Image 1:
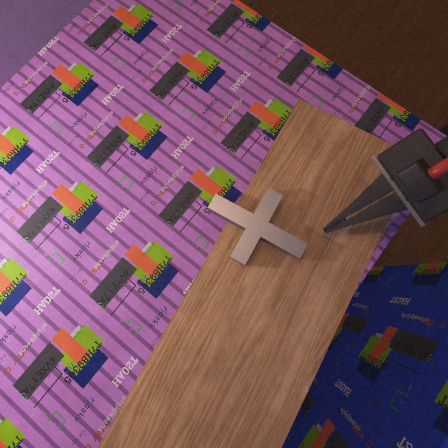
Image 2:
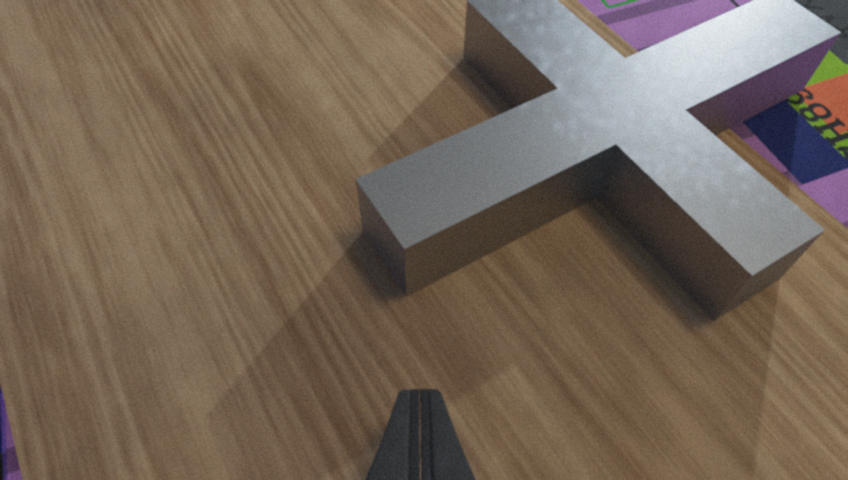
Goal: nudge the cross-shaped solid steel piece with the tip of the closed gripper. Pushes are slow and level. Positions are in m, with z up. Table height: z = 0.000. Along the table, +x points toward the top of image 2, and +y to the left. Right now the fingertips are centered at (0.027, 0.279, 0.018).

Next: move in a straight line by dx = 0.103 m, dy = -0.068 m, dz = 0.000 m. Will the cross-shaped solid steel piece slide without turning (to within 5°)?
Yes.
